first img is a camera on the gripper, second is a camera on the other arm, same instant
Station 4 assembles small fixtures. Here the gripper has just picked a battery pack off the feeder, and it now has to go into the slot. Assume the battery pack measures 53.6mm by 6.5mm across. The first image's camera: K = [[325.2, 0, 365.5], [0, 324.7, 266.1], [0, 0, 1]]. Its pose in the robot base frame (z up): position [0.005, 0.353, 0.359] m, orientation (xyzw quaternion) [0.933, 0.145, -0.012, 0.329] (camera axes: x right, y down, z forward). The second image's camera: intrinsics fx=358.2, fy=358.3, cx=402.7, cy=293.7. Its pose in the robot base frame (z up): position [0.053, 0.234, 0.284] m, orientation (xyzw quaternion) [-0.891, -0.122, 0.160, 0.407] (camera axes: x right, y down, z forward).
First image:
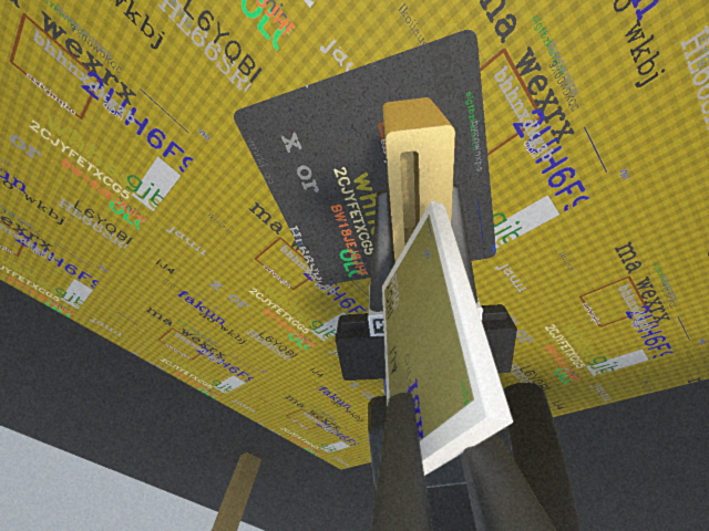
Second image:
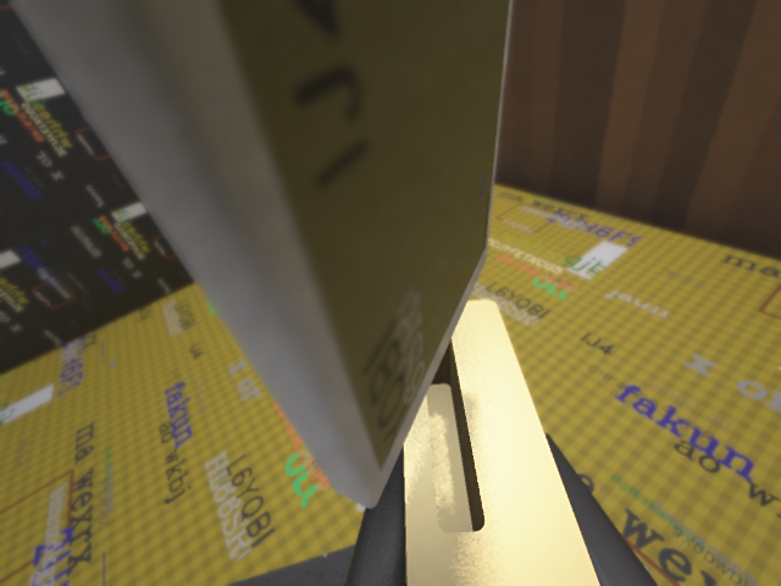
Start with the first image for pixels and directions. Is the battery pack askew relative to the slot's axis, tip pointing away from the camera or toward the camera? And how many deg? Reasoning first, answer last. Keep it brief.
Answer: If it were straight, the battery pack would be seen about 33° from end-on
It's seen about 41° from end-on
Its back end leans 41 - 33 = 8° away from the camera, so its tip points toward the camera
Answer: 8° toward

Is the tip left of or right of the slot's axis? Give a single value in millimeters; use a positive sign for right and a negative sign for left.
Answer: -4.1

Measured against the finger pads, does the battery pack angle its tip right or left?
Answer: right

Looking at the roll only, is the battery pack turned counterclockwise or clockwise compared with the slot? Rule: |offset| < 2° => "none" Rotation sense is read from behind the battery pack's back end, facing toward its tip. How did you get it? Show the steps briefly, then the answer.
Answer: Across its tip, its midline runs from (403, 248) to (416, 252)
Matched to the slot, that would run from (402, 251) to (417, 250)
So it's rolled about 26° clockwise
Answer: clockwise

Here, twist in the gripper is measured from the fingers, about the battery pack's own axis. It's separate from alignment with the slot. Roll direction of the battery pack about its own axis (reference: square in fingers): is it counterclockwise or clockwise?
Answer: clockwise

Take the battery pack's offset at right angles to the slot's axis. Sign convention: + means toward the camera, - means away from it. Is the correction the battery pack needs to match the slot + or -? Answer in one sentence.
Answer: The correction is +.

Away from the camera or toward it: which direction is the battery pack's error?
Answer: Away from the camera.
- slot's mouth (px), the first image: (411, 207)
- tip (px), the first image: (410, 250)
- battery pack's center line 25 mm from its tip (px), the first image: (416, 291)
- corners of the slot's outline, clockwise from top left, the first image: (399, 152), (418, 150), (420, 252), (405, 253)
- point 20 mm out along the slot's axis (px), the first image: (415, 226)
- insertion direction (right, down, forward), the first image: [0.03, -0.58, 0.81]
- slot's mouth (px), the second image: (444, 400)
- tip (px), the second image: (428, 344)
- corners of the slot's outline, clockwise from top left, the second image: (420, 324), (448, 322), (487, 530), (438, 533)
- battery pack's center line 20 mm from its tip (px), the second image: (423, 254)
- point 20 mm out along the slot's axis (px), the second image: (442, 341)
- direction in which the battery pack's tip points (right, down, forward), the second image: [0.08, 0.71, 0.70]
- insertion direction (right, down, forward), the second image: [0.09, 0.79, 0.60]
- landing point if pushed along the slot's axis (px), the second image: (434, 432)
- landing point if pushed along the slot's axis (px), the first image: (405, 221)

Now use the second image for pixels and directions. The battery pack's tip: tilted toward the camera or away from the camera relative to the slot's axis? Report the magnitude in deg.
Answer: 7° away

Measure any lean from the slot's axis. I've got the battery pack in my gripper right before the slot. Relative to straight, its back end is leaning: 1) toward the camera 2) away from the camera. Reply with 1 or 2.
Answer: 1
